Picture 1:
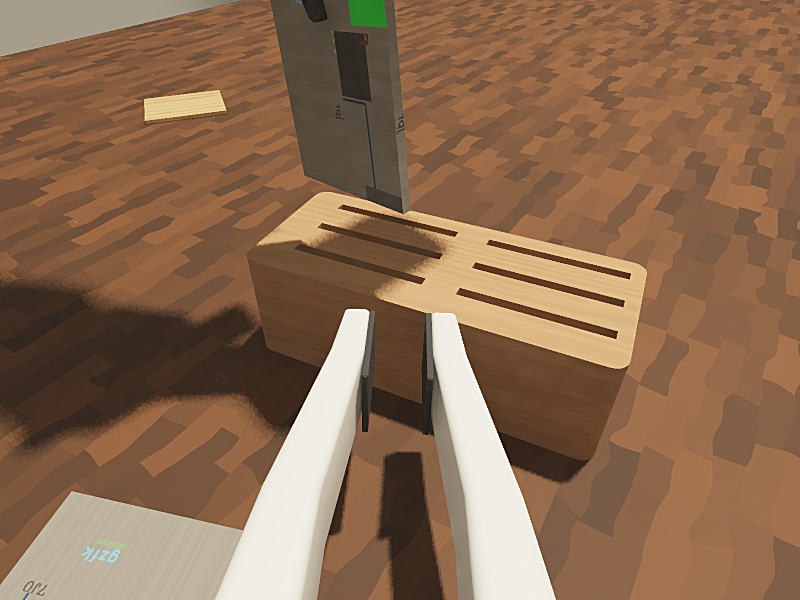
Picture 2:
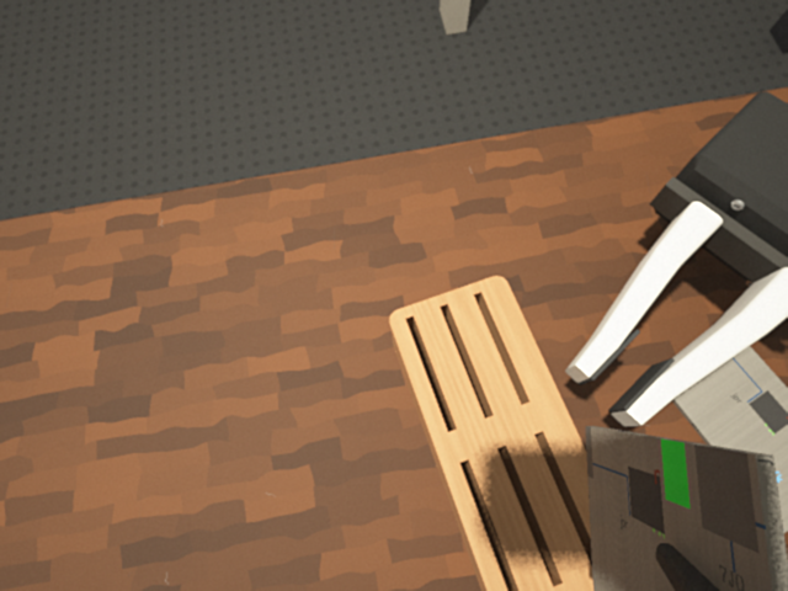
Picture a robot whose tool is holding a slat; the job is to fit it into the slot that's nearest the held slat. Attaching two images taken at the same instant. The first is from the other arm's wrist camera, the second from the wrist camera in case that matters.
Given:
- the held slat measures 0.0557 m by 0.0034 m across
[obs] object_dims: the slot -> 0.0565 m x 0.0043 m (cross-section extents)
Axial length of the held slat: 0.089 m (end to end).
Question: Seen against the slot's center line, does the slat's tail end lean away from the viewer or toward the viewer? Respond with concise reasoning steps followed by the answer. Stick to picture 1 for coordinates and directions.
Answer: If it were straight, the slat would be seen about 62° from end-on
It's seen about 67° from end-on
Its tail end leans 67 - 62 = 5° away from the viewer, so its tip points toward the viewer
=> away

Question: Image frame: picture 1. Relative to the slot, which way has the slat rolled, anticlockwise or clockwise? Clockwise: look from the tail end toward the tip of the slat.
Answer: clockwise

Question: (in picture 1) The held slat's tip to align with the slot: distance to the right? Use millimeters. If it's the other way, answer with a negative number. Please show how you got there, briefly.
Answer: Tip at (353, 192), slot at (357, 263)
Gap along the axis ≈ 31.0 mm
Pushed straight in, it lands at (357, 263)
Its miss has a component of 0.3 px to the right
Scale that way ≈ 2.55 px/mm
Offset = 0.3 / 2.55 = 0.1 mm
=> -0.1

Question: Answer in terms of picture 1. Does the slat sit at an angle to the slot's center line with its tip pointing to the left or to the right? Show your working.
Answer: Tip at (353, 192)
50 mm back along its center line: (331, 38)
If it were straight, that would be at (343, 41)
The difference has a component of 12.3 px to the left
At about 3.34 px/mm, that's 12.3 / 3.34 = 3.7 mm
Its tail end leans asin(3.7 / 50) = 4° that way, so its tip points to the right
=> right
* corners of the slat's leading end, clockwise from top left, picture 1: (304, 176), (311, 173), (410, 211), (403, 214)
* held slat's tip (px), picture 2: (593, 505)
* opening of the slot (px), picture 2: (567, 497)
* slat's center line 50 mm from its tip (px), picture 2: (667, 548)
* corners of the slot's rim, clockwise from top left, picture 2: (534, 434), (543, 431), (603, 566), (593, 570)
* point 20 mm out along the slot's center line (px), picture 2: (583, 502)
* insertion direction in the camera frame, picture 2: [0.03, 0.32, 0.95]
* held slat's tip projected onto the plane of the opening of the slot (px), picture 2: (566, 497)
